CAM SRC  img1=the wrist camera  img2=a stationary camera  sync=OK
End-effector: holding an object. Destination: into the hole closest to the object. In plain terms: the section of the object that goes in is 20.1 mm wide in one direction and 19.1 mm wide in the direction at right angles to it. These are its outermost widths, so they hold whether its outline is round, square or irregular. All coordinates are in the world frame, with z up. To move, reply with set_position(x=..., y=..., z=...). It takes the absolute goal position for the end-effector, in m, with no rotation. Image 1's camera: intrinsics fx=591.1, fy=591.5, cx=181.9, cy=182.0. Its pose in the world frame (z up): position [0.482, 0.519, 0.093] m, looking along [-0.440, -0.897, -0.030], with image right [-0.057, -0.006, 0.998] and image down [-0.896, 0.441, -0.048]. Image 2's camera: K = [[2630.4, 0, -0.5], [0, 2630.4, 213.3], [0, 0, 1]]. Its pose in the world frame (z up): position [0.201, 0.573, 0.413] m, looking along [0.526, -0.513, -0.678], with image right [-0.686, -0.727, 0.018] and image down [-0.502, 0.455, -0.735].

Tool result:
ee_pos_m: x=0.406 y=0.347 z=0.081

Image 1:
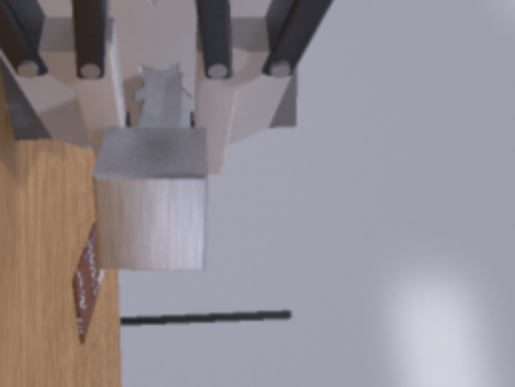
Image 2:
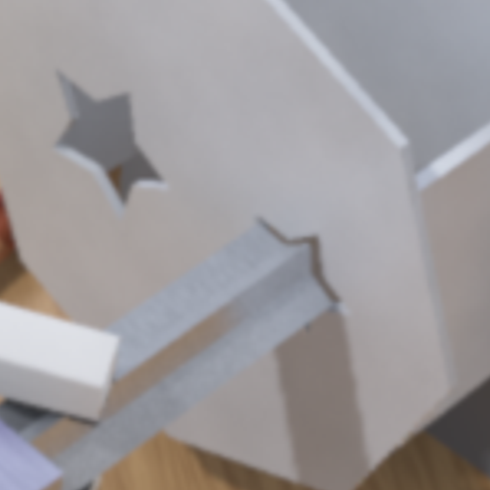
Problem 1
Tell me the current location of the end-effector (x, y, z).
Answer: x=0.406 y=0.347 z=0.081
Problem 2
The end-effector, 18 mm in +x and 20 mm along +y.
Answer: set_position(x=0.424, y=0.367, z=0.081)
